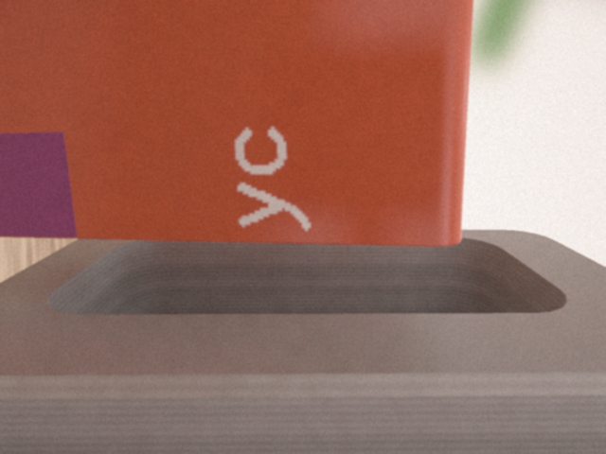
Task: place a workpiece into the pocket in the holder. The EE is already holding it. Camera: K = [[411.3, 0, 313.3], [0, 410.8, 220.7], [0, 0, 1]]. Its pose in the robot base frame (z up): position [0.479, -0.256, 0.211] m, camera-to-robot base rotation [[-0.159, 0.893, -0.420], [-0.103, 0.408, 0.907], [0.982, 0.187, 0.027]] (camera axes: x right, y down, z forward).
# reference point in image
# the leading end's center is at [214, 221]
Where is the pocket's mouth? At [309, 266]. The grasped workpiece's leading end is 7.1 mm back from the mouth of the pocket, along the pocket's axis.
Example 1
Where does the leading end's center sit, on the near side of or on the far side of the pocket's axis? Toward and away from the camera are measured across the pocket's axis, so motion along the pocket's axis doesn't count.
Near side
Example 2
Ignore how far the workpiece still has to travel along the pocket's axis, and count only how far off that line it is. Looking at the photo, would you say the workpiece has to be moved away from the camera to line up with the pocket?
Yes
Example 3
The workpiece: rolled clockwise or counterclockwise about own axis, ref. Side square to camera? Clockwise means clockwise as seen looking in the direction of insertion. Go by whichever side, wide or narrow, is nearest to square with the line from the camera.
Clockwise
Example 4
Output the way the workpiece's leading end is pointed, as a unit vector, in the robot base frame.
[0.80, 0.57, 0.21]
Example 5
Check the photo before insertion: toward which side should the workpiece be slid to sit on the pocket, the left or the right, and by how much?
The right, 10 mm
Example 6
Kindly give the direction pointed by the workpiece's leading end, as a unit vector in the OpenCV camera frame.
[0.02, 0.98, 0.19]
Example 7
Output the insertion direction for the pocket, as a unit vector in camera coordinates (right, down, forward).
[-0.01, 0.97, 0.26]
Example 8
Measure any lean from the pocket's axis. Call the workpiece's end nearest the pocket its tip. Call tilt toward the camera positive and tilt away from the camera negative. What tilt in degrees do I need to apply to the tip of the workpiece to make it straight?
-4°
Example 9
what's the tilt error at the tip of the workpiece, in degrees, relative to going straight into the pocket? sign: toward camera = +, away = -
+4°
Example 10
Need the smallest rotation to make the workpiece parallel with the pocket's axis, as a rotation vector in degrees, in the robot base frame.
[-1, 1, 4]
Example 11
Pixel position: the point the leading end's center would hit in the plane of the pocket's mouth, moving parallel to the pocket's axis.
[218, 286]
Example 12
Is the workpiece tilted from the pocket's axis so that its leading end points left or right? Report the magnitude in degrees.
Right, 1 degree
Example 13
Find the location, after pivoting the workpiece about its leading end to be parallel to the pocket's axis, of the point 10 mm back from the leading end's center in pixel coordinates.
[208, 121]
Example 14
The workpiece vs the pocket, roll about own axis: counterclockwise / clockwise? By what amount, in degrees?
Clockwise, 10 degrees
